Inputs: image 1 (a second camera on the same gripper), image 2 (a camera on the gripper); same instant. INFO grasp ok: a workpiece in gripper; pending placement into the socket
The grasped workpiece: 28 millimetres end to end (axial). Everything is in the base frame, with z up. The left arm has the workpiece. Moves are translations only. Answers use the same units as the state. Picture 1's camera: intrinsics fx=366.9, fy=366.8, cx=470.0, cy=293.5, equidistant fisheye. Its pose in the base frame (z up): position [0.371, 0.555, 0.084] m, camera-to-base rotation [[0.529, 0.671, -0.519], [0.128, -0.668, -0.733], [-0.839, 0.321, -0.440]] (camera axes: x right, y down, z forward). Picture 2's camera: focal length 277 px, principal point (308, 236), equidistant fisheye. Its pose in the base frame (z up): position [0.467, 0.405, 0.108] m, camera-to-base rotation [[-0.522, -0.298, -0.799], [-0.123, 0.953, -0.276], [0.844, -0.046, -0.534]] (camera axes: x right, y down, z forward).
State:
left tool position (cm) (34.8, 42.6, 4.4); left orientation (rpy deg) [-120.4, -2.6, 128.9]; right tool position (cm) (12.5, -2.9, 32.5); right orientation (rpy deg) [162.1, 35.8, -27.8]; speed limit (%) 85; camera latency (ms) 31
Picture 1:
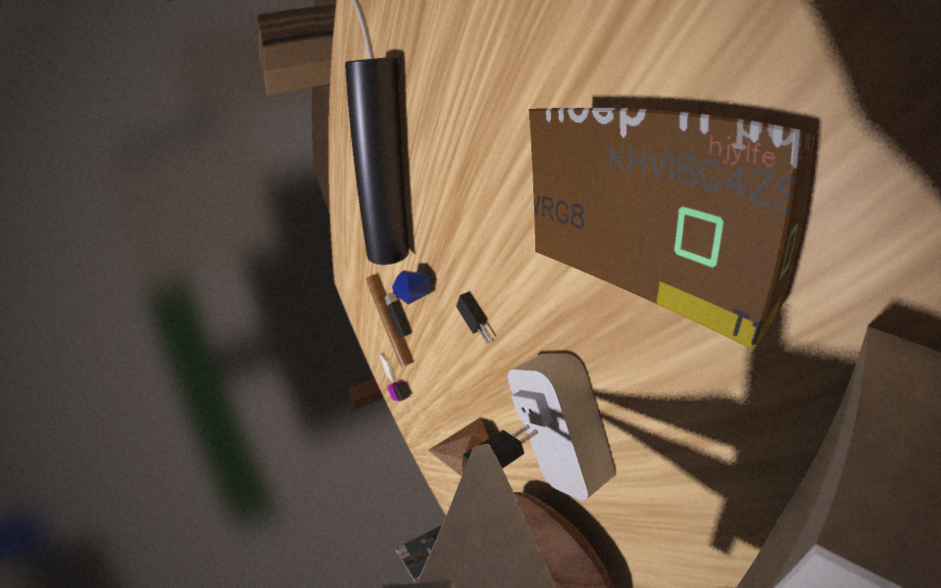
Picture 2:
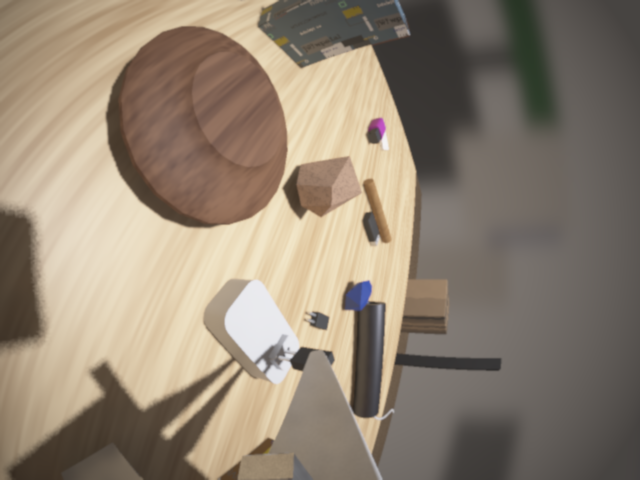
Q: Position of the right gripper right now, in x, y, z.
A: (12.5, -2.9, 32.5)
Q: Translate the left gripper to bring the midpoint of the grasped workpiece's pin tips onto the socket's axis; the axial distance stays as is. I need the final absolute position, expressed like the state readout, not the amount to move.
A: (34.1, 42.6, 4.4)
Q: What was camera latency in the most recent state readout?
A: 31 ms
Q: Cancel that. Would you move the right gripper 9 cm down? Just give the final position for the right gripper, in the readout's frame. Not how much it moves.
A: (12.5, -2.9, 23.5)
